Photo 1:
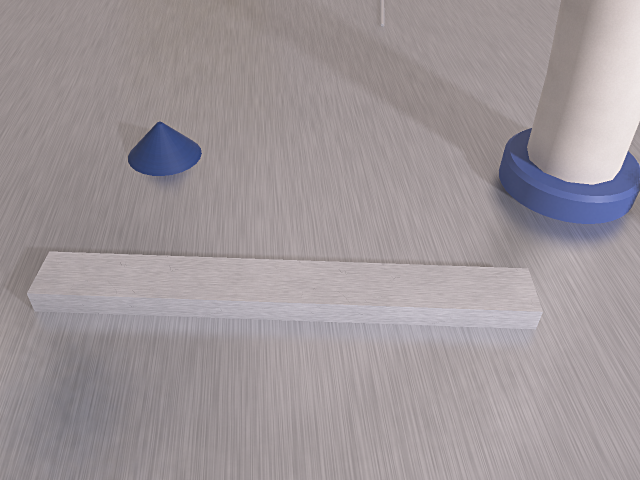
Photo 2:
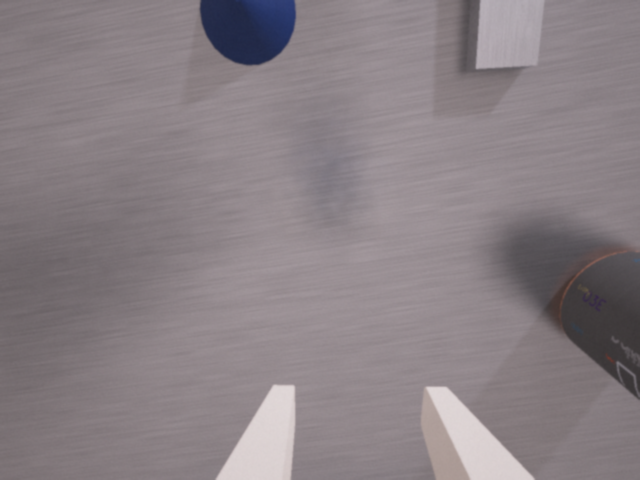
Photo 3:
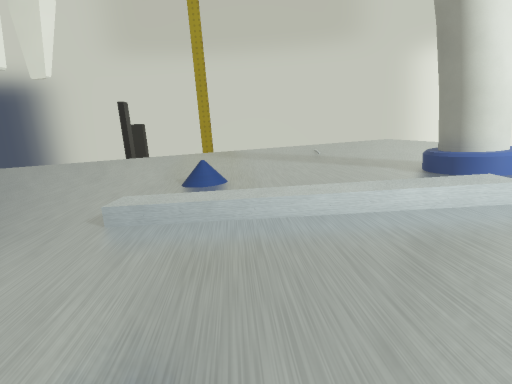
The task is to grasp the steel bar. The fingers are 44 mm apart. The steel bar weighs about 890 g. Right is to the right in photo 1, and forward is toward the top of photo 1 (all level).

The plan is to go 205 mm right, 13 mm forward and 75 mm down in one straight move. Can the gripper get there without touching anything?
Yes.
